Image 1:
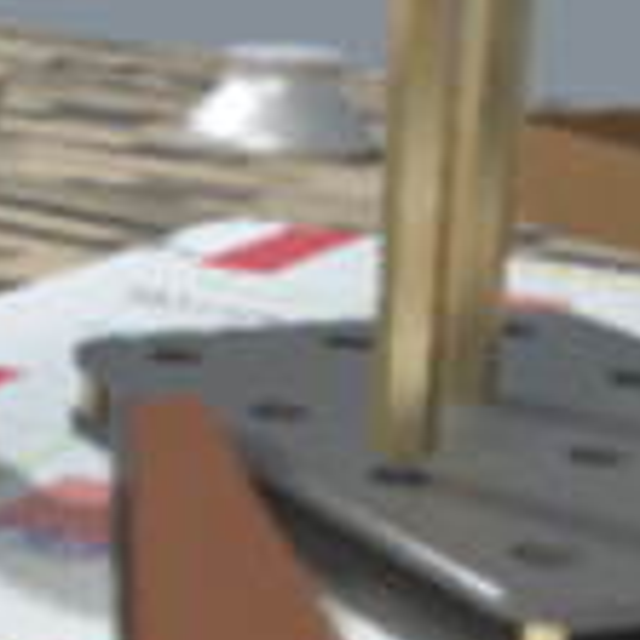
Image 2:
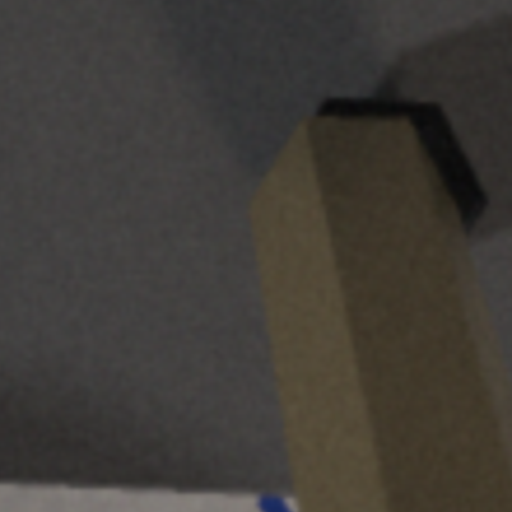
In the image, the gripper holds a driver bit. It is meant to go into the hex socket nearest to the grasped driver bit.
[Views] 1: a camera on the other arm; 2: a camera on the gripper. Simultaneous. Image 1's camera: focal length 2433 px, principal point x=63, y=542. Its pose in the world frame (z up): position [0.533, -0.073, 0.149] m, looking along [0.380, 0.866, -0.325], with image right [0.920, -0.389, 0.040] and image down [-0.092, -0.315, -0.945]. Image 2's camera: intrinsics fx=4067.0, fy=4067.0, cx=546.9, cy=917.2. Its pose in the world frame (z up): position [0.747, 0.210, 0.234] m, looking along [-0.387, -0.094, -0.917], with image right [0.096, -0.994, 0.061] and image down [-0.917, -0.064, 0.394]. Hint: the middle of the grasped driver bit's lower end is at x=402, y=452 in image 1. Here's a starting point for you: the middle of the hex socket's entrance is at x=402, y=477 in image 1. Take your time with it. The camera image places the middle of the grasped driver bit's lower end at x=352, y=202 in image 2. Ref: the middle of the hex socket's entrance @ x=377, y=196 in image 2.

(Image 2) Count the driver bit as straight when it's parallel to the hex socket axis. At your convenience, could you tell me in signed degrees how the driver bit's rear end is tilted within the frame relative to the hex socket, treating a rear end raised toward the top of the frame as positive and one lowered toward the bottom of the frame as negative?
-4°
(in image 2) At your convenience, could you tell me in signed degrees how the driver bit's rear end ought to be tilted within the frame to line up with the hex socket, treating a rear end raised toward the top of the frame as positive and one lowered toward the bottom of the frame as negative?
+4°
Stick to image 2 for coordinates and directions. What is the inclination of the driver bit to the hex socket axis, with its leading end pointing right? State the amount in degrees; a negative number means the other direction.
-3
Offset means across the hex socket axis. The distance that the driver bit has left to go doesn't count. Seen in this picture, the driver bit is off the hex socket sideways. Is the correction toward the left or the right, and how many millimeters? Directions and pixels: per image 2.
Toward the right, 1.2 mm
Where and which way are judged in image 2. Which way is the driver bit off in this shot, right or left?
It's off to the left.
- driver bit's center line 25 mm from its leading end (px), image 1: x=412, y=280
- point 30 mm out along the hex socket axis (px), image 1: x=421, y=265
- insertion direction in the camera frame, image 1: [-0.04, 0.94, 0.33]
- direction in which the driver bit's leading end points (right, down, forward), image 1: [0.00, 0.92, 0.40]
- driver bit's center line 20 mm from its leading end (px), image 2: x=387, y=353
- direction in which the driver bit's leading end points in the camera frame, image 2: [-0.11, -0.46, 0.88]
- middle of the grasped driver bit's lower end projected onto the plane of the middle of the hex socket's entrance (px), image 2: x=350, y=186
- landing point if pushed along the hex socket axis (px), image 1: x=400, y=474
